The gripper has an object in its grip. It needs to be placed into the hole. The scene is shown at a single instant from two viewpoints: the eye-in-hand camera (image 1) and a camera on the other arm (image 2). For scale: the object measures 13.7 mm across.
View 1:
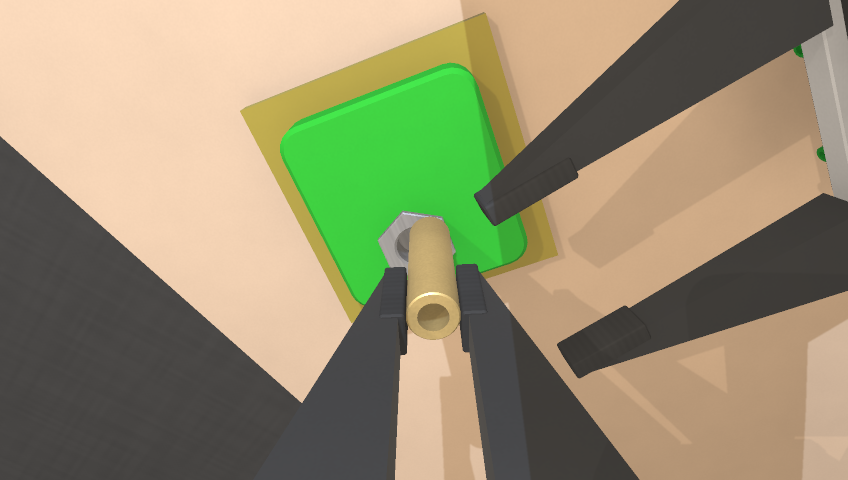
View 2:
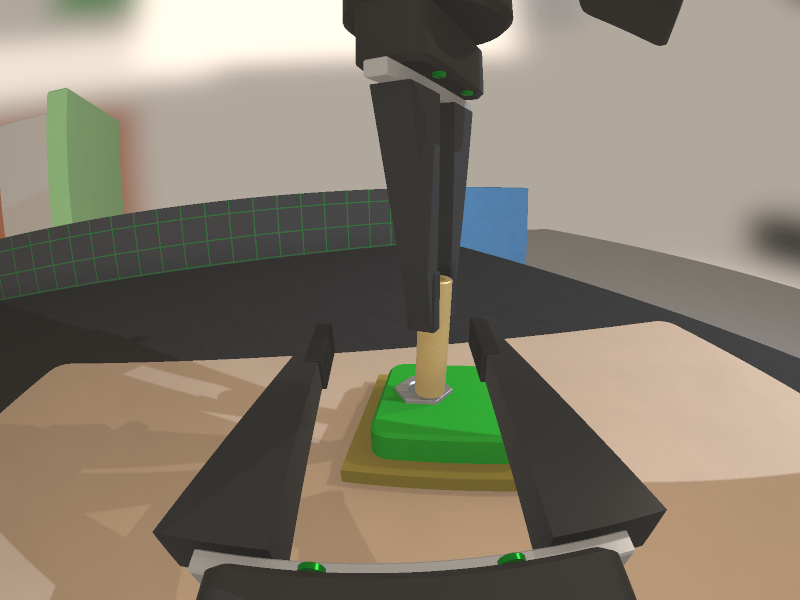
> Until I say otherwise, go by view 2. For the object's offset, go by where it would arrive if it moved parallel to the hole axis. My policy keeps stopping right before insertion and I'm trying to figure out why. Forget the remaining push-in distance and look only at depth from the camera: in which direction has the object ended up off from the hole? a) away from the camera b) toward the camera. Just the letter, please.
b

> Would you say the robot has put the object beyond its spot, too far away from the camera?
No

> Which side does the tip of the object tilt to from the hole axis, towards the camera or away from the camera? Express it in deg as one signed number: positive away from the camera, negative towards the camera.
+1

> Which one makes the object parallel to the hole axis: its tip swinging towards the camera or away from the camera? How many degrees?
1° towards

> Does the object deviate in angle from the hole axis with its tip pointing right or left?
Left
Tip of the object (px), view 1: x=429, y=235
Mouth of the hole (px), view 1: x=417, y=247
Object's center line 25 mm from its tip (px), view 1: x=431, y=267
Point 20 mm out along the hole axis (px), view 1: x=416, y=275
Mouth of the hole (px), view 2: x=423, y=387
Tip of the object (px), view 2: x=429, y=390
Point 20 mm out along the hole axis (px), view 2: x=423, y=349
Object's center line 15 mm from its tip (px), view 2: x=431, y=361
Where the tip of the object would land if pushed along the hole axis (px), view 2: x=429, y=393
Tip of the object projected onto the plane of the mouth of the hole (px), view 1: x=429, y=233

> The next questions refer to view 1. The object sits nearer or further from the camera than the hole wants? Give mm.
Nearer, 5.1 mm.

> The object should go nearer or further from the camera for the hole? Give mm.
Further, 5.1 mm.
